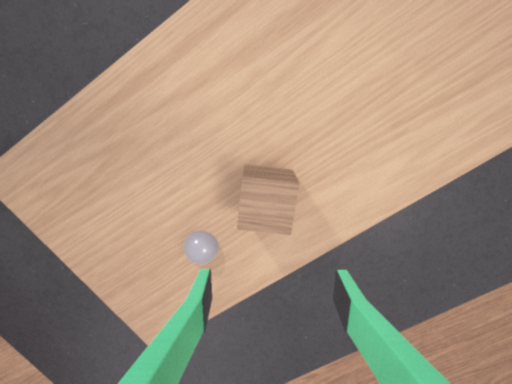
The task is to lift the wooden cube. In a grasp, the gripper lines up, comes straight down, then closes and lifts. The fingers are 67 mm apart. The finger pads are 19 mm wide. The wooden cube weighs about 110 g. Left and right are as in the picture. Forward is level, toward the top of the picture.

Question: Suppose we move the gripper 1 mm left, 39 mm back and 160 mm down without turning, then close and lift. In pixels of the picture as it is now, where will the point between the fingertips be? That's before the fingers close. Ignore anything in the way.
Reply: (263, 225)

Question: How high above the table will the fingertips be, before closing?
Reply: 38 mm

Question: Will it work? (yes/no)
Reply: yes

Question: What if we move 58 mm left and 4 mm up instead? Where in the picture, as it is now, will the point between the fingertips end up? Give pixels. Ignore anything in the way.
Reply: (165, 289)

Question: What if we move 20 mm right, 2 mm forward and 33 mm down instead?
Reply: (300, 251)

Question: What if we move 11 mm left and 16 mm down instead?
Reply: (252, 268)

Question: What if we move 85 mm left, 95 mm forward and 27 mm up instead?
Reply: (43, 105)

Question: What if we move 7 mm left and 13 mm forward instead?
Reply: (260, 264)

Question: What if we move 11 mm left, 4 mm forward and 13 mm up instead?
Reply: (253, 293)

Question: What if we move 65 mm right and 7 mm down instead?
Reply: (385, 276)
